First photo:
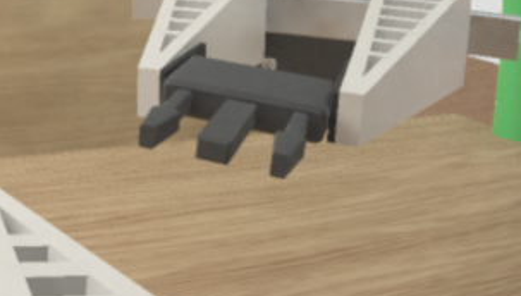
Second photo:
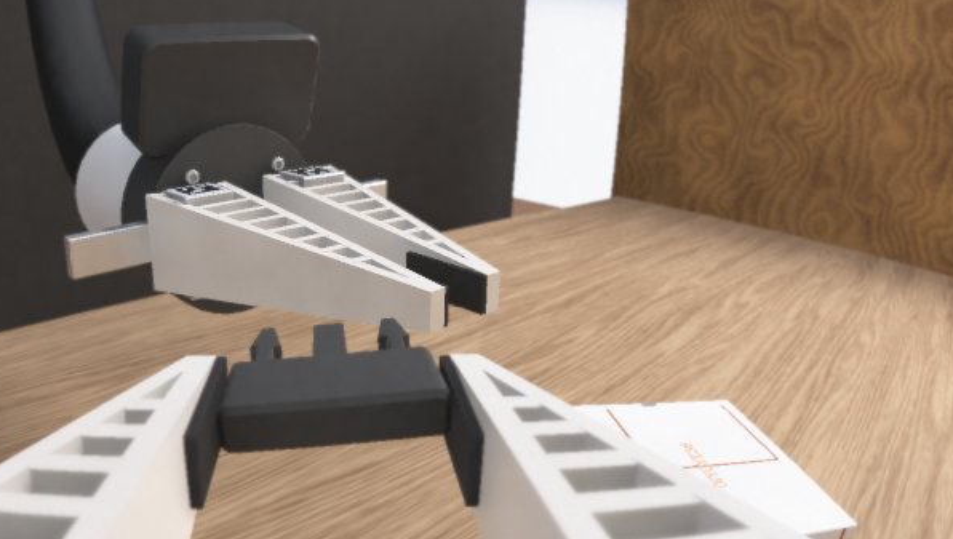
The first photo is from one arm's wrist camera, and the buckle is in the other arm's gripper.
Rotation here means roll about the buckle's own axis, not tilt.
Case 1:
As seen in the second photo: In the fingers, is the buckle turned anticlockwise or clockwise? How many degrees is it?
anticlockwise, 4 degrees

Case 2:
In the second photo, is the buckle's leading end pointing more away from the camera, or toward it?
away

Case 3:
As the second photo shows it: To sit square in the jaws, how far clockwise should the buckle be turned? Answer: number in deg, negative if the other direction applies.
4
